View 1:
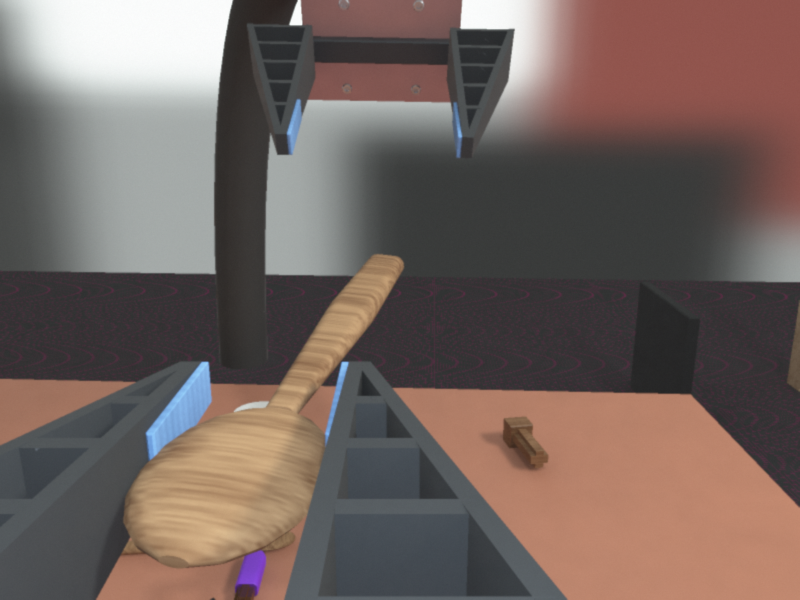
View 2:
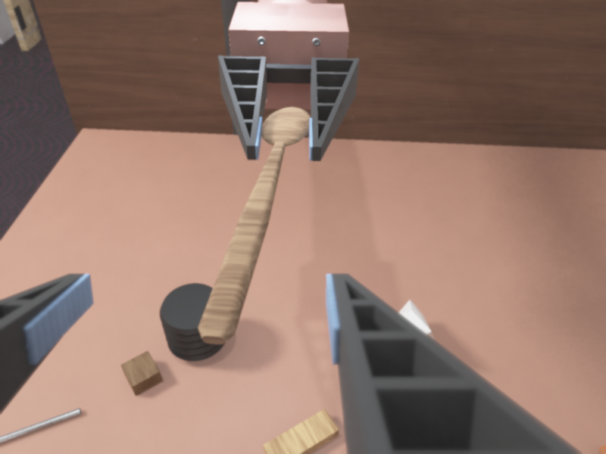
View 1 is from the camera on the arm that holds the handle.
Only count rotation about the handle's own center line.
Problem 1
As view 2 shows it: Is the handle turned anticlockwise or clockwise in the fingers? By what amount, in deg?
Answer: 5 degrees anticlockwise

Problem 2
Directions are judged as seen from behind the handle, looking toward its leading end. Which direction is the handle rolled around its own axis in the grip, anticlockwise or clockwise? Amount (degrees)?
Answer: 5 degrees clockwise
